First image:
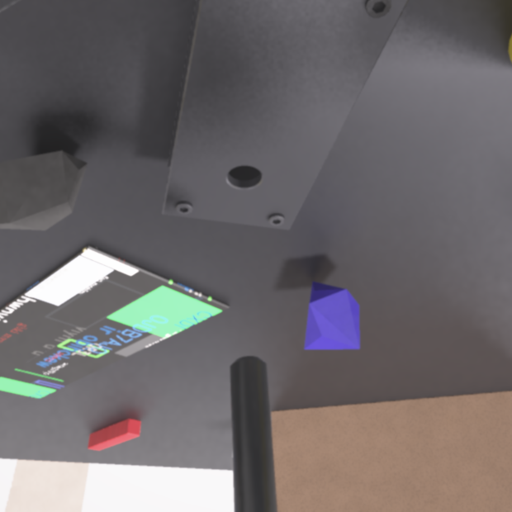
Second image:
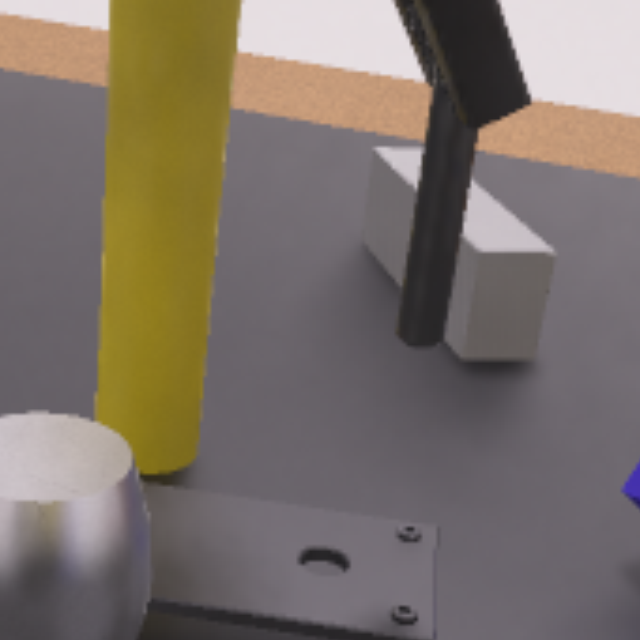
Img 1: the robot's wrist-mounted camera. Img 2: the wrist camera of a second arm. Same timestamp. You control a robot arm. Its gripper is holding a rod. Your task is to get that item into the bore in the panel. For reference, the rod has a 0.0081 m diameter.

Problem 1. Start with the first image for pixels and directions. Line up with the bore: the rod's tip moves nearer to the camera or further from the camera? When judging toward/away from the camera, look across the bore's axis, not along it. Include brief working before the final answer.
The first image: tip at (248, 360), bore at (244, 178)
The second image: tip at (418, 342), bore at (324, 560)
Let g be the gap along the axis, d the offset away from the first image's camera, and s the offset to the right in the first image
s ≈ 0.3 mm
In the first image it looks 40.0 mm out along the axis: 0.76 g + 0.65 d = 40.0
In the second image it looks 10.6 mm across the axis (right is positive): 0.98 d - 0.22 s = 10.6
Solving: g = 43.3 mm, d = 10.9 mm
So: Nearer
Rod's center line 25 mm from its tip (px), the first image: (254, 490)
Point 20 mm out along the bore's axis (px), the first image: (245, 243)
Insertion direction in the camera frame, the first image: [-0.03, -0.78, 0.62]
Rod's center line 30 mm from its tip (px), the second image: (446, 166)
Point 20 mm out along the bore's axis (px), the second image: (337, 463)
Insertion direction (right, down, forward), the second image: [-0.10, 0.90, 0.43]
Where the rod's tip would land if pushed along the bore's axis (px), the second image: (383, 561)
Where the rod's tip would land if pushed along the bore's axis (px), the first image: (246, 204)
